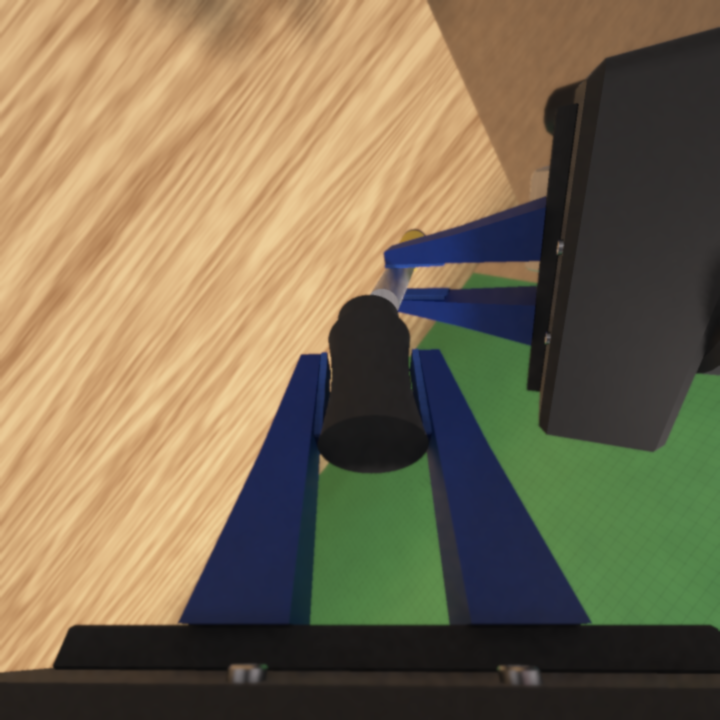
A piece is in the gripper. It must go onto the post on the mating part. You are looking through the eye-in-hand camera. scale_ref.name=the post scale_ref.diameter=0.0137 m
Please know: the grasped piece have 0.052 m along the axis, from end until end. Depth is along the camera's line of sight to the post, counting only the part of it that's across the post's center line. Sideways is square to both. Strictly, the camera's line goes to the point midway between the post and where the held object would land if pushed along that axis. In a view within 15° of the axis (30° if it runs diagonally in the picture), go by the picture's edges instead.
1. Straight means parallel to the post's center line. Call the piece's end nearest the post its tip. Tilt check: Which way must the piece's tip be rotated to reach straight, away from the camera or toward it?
The tip must be rotated 3° away from the camera.

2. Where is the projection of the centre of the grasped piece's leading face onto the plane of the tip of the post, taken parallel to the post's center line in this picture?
[382, 293]

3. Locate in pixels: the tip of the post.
[382, 304]

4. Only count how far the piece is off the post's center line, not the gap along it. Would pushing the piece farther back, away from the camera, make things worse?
No

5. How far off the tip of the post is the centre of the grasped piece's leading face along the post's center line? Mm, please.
23.9 mm

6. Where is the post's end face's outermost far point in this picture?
[376, 316]

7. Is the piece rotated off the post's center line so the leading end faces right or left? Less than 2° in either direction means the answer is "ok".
left

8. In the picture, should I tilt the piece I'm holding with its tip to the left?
No

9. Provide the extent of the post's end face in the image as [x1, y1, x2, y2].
[367, 289, 398, 318]

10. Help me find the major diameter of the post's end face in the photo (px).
32 px

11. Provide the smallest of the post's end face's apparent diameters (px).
29 px

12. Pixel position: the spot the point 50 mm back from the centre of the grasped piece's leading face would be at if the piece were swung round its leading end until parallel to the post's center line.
[316, 415]

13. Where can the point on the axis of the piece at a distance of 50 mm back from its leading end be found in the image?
[372, 442]

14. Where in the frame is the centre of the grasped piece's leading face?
[368, 320]

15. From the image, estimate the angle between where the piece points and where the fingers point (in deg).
5°
